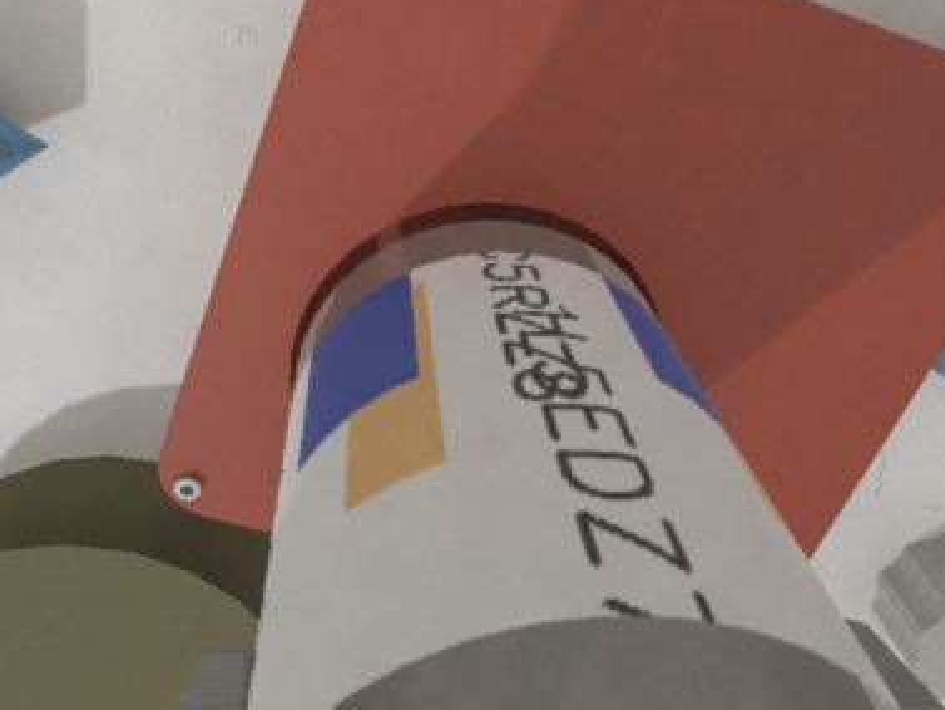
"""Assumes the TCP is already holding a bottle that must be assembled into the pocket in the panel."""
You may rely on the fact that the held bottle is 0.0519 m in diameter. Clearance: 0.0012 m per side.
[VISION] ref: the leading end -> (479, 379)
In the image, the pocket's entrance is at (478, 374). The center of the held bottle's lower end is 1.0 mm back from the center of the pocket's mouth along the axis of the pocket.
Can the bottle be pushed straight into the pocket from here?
Yes. It's lined up and straight, so push it straight in.
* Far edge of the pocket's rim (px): (508, 519)
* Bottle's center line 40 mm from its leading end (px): (534, 645)
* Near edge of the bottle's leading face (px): (448, 231)
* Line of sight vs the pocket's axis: 37°
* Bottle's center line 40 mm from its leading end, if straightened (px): (534, 645)
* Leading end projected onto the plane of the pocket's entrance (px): (478, 374)
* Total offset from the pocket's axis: 0.0 mm
